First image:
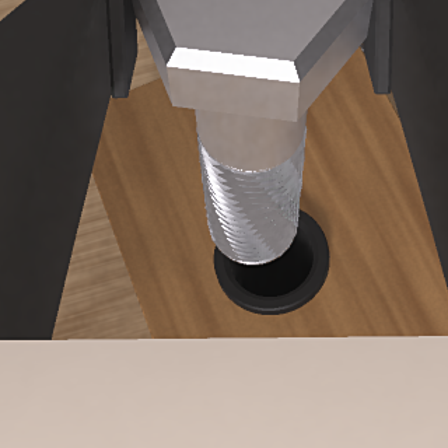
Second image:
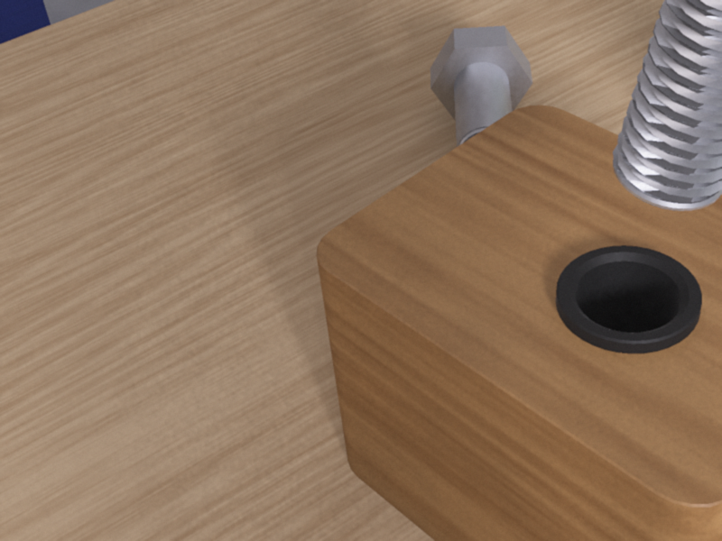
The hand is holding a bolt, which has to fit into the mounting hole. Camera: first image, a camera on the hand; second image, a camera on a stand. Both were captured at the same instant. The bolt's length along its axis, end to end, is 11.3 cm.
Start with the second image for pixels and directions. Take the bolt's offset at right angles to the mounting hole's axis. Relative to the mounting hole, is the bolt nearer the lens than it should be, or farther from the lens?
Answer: Nearer

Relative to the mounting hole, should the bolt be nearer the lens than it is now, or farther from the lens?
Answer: Farther

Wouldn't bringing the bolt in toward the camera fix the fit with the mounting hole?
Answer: No

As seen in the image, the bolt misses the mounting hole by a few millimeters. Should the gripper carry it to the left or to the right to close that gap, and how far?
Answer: To the left, 4.4 mm

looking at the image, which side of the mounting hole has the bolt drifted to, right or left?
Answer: right

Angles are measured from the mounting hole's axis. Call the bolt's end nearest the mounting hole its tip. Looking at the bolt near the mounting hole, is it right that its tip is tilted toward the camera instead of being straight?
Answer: No

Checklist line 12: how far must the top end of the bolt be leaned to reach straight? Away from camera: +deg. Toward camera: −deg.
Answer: 2°

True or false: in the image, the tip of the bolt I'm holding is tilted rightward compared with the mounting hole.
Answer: False

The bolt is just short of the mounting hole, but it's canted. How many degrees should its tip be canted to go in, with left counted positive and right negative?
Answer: -10°
